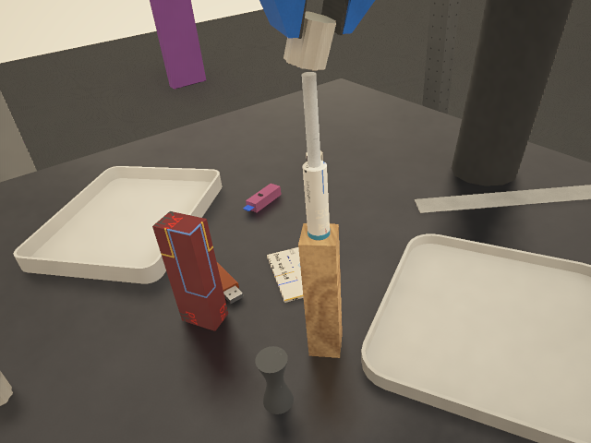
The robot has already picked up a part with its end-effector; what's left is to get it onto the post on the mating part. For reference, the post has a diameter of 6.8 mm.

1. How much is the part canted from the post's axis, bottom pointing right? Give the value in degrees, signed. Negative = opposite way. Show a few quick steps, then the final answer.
Bottom at (304, 63)
10 mm back along its center line: (309, 40)
If it were straight, that would be at (303, 40)
The difference has a component of 6.5 px right
At about 2.28 px/mm, that's 6.5 / 2.28 = 2.9 mm
Its top leans asin(2.9 / 10) = 17° that way, so its bottom points left
=> -17
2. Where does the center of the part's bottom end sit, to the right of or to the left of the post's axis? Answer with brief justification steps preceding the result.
Bottom at (304, 63), post at (308, 74)
Gap along the axis ≈ 6.7 mm
Pushed straight on, it lands at (305, 78)
Its miss has a component of 3.4 px left
Scale that way ≈ 2.15 px/mm
Offset = 3.4 / 2.15 = 1.6 mm
=> left
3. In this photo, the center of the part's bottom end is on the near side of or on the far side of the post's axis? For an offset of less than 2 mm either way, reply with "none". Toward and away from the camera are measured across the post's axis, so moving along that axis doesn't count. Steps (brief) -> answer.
Bottom at (304, 63), post at (308, 74)
Gap along the axis ≈ 6.7 mm
Pushed straight on, it lands at (305, 78)
Its miss has a component of 3.8 px to the near side
Scale that way ≈ 0.66 px/mm
Offset = 3.8 / 0.66 = 5.8 mm
=> near side
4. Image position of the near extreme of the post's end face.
(308, 76)
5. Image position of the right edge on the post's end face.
(316, 73)
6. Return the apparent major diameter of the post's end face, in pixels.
14 px
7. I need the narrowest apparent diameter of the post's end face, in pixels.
4 px
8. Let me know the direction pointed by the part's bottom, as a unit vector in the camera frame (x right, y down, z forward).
[-0.21, 0.81, 0.55]
